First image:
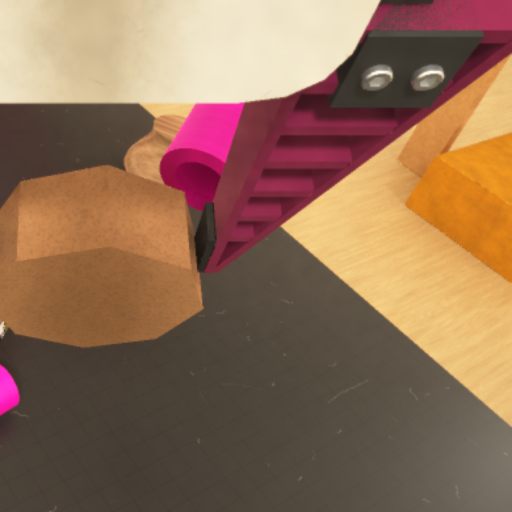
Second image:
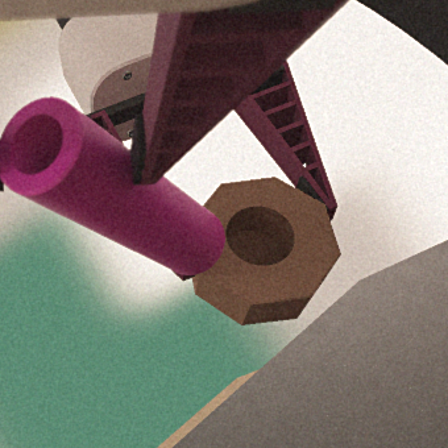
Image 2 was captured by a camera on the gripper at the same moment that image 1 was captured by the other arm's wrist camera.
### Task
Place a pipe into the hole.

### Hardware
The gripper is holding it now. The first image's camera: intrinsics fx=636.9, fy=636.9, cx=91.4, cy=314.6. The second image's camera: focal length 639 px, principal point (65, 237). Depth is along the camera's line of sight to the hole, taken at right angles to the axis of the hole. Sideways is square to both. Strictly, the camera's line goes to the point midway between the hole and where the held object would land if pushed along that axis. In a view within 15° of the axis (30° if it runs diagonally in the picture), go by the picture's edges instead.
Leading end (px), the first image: (200, 182)
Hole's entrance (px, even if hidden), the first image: (97, 227)
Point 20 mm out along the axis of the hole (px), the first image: (96, 173)
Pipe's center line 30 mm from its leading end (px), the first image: (239, 114)
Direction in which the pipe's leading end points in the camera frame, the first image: [-0.48, 0.80, -0.36]
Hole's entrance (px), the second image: (260, 235)
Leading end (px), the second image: (191, 241)
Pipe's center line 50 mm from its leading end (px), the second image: (134, 206)
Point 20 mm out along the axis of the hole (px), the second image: (269, 211)
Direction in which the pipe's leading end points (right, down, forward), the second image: [0.54, 0.24, 0.81]
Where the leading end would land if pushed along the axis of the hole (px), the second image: (188, 256)
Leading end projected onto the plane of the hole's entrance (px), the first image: (204, 221)
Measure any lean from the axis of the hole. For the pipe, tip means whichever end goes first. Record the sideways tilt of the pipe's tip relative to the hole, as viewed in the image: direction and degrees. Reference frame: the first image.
Left, 29°
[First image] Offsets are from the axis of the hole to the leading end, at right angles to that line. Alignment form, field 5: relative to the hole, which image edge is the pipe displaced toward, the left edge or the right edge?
Right edge
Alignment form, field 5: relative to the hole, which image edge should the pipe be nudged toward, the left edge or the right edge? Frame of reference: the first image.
Left edge
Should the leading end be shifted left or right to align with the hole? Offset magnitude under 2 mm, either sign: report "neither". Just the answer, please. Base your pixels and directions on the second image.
Right
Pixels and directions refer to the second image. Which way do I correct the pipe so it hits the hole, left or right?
right
